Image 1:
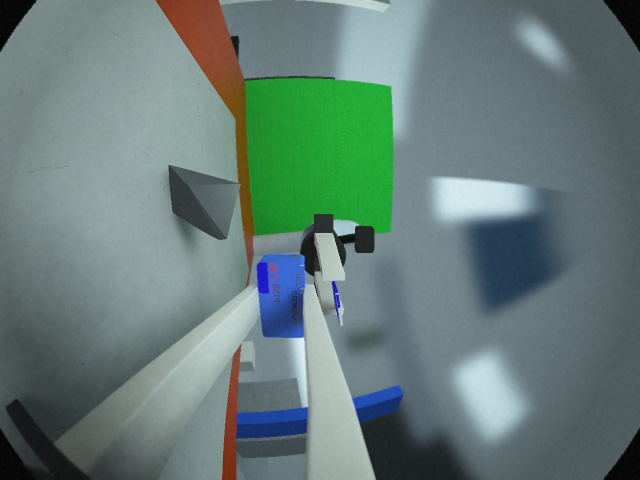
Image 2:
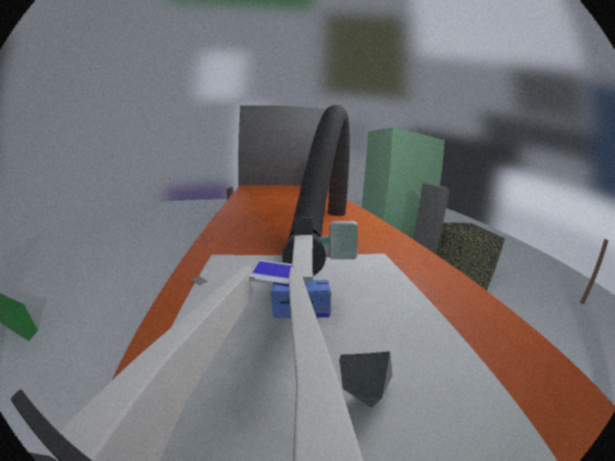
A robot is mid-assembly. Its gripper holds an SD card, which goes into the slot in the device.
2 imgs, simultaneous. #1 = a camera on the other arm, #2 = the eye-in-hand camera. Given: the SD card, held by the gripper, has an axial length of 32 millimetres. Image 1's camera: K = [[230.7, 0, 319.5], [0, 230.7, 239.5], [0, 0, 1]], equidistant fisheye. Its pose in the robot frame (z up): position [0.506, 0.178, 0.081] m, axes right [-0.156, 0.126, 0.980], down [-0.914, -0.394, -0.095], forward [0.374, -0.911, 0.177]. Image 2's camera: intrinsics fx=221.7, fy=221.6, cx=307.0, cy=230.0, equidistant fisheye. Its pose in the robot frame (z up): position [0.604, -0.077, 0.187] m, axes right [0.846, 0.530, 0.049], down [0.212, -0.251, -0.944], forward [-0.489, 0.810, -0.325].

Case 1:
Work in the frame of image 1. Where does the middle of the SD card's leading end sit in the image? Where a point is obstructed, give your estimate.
(339,310)
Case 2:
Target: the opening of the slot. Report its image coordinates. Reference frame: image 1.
(290,293)
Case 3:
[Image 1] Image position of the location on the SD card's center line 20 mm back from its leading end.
(336,298)
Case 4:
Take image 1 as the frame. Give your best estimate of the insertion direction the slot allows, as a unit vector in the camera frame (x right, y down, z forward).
[0.05, 0.16, -0.99]
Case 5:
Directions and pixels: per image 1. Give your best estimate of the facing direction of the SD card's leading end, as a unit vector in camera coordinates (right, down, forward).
[0.05, 0.16, -0.99]
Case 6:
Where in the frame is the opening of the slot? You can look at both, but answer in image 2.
(296,302)
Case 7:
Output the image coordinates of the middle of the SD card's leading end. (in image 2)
(276,263)
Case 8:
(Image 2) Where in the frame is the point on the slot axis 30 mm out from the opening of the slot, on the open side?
(294,325)
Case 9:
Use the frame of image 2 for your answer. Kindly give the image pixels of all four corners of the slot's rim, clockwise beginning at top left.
(280,300), (313,300), (313,303), (280,304)
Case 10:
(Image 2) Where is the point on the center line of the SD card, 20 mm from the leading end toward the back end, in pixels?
(272,274)
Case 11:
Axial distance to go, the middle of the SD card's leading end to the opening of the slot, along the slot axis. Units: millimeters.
0 mm
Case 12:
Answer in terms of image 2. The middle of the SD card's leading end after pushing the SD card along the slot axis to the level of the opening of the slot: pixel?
(276,263)
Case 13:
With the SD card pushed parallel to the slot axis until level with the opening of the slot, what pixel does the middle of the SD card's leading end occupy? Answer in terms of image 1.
(339,310)
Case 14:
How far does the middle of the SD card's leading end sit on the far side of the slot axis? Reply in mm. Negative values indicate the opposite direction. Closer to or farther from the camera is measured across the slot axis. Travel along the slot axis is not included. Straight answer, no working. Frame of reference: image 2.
-28
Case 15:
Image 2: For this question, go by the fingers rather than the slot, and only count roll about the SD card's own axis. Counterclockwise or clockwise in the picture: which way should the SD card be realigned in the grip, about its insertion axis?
counterclockwise
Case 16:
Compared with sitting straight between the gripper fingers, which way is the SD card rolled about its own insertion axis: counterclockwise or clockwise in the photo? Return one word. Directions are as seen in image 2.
clockwise
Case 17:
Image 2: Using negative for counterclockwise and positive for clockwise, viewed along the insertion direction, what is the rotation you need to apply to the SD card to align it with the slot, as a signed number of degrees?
-9°
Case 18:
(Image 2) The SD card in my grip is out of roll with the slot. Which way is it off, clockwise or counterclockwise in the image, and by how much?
Clockwise, by 9°.
